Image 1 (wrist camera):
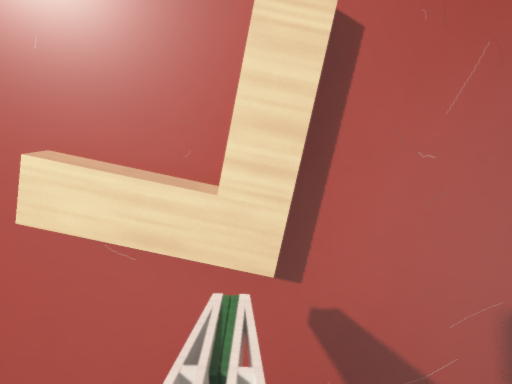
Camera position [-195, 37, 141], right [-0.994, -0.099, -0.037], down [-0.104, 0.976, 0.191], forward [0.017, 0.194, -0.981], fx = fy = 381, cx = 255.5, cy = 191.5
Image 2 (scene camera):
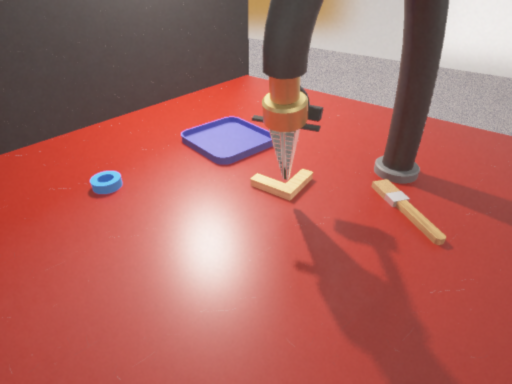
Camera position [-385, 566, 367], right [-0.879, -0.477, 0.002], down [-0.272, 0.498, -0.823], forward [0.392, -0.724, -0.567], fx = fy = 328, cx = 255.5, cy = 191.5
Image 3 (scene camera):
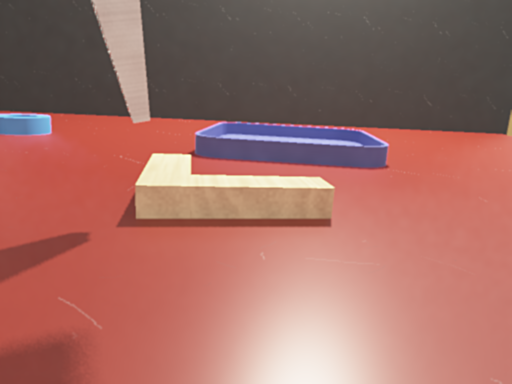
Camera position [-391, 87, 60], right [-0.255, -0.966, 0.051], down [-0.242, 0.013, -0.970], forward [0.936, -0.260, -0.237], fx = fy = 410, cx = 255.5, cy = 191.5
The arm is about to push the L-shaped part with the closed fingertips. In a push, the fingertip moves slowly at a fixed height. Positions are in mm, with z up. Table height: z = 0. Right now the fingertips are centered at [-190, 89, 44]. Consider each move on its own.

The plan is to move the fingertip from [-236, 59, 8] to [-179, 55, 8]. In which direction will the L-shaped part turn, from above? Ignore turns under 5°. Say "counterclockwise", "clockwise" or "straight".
straight

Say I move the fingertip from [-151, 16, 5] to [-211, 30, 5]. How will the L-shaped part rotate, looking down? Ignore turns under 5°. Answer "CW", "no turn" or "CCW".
CW

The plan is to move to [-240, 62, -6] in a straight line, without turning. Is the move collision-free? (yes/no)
no

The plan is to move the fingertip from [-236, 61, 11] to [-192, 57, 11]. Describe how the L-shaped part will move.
It slides along with almost no turn.

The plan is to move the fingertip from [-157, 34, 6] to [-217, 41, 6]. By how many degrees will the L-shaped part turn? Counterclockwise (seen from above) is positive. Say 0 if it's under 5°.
-26

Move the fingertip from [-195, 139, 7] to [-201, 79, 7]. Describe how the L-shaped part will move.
It slides, and turns counterclockwise by about 10° (seen from above).

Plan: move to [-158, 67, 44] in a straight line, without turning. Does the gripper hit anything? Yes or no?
No

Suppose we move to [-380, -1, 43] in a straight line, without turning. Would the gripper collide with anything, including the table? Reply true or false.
false

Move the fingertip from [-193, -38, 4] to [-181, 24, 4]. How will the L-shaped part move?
It slides along with almost no turn.

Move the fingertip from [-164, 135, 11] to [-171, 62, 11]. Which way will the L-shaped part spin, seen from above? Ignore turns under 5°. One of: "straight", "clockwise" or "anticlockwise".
straight
